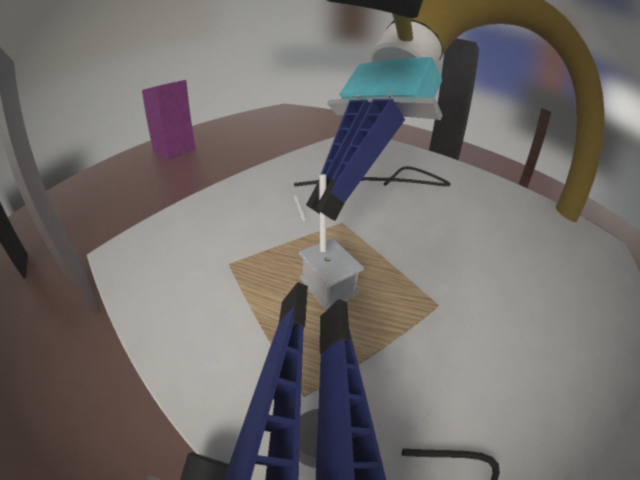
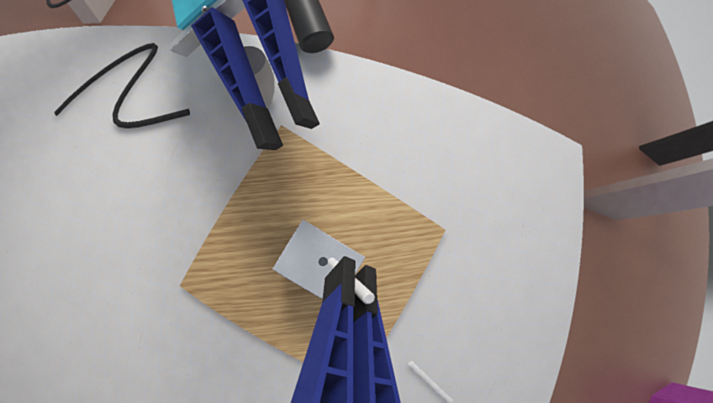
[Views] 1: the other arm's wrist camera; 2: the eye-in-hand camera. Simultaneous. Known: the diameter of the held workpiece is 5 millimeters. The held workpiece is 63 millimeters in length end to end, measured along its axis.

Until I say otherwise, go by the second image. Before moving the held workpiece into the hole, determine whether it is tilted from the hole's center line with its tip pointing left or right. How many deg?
left, 7°

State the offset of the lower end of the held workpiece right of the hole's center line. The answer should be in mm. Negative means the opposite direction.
+4.3

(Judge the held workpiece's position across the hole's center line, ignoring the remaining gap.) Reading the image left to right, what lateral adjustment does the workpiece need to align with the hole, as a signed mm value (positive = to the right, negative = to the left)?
-4.3 mm

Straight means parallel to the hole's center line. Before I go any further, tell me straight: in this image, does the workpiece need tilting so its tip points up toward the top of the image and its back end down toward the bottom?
No

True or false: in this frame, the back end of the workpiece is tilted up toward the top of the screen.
False
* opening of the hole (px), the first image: (327, 259)
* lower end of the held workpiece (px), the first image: (323, 251)
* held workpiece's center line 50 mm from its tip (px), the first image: (322, 192)
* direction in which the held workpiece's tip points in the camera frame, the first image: [0.01, 0.90, 0.44]
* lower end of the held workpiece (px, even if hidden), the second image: (331, 261)
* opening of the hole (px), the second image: (323, 261)
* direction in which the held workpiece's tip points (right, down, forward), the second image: [-0.31, -0.05, 0.95]
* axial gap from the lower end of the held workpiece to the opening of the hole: 7.7 mm
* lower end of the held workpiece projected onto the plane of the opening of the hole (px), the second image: (330, 260)
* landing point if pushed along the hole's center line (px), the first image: (322, 257)
